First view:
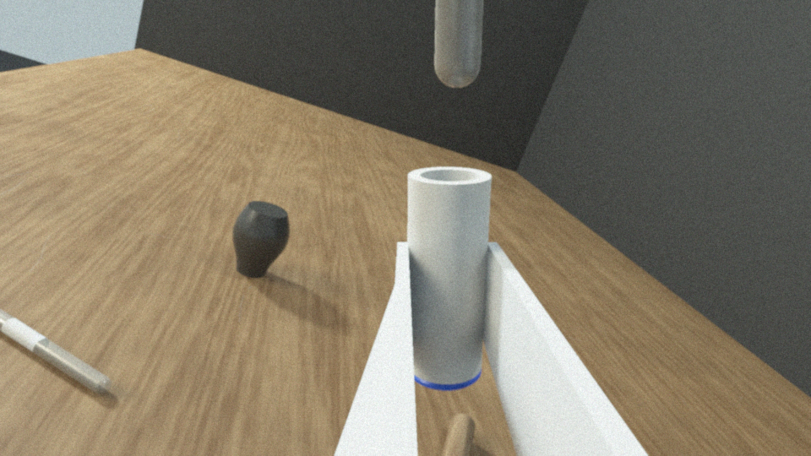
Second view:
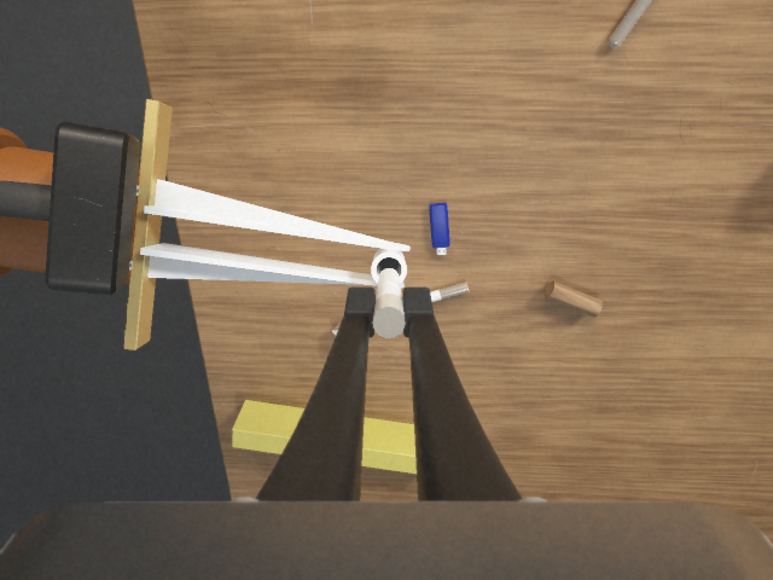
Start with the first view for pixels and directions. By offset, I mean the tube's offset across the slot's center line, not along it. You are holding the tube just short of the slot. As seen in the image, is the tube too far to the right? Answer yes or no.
Yes
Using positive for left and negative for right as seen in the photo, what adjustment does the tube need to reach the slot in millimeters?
+0.9 mm
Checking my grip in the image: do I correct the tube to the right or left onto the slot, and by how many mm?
Left, 0.9 mm
